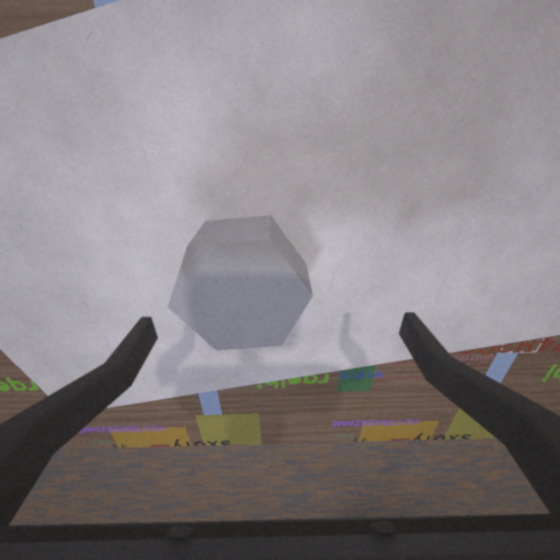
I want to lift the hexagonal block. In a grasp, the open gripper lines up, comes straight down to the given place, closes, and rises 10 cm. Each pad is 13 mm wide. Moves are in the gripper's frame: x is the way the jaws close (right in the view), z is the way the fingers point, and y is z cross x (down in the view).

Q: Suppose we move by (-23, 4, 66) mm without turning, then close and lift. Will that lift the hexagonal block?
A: Yes.
